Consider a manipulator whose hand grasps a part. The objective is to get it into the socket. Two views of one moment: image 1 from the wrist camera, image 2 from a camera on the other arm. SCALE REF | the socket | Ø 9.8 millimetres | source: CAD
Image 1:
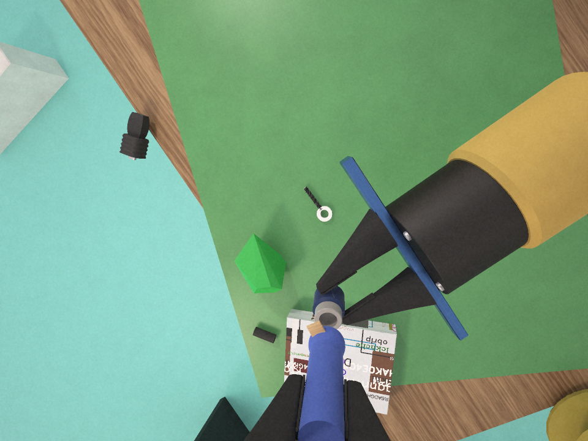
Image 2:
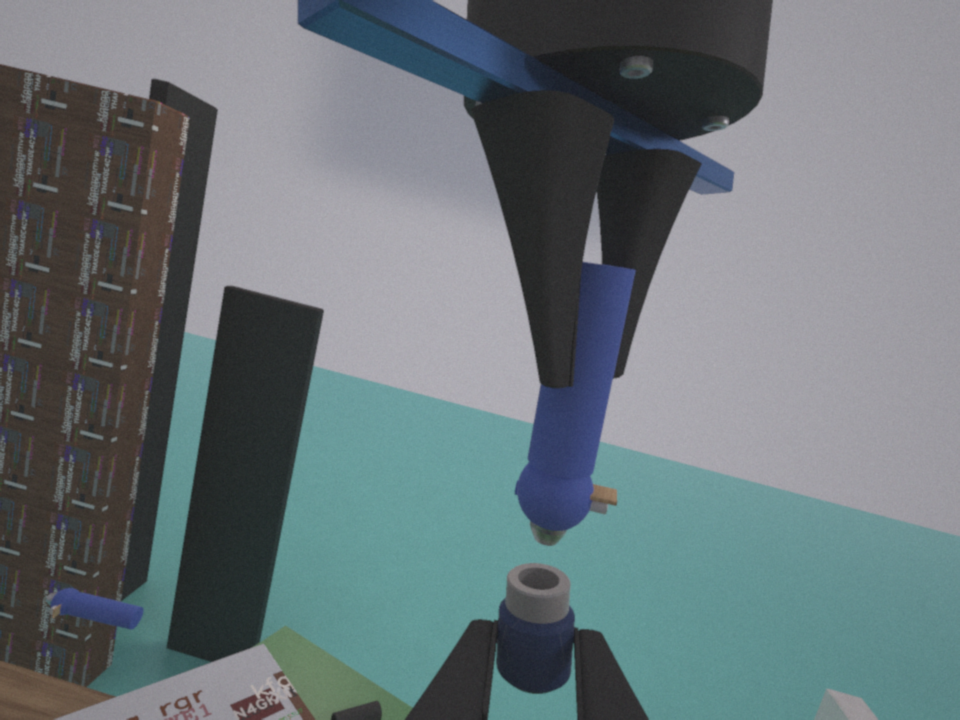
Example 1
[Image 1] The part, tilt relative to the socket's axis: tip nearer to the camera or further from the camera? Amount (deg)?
further, 8°
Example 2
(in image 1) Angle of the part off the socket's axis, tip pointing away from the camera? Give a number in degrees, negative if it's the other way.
+8
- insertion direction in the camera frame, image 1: [0.13, -0.35, 0.93]
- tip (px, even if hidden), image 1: (327, 330)
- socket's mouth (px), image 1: (328, 320)
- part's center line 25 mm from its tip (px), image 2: (565, 437)
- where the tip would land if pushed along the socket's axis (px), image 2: (543, 580)
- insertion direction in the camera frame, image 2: [-0.04, 0.99, 0.13]
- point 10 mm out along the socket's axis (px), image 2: (541, 537)
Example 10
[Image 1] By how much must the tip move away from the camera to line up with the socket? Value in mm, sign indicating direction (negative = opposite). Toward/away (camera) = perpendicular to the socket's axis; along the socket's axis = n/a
+1.3
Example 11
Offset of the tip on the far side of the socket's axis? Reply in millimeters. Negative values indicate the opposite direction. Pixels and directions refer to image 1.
-1.3
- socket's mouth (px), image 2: (538, 578)
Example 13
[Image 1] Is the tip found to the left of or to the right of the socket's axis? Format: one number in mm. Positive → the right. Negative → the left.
0.0
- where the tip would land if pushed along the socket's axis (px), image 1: (328, 318)
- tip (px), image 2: (545, 539)
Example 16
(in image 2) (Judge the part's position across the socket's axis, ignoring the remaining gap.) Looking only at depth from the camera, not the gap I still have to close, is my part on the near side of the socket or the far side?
It's on the near side.
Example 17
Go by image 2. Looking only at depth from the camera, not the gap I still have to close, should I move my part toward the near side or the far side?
Toward the far side.
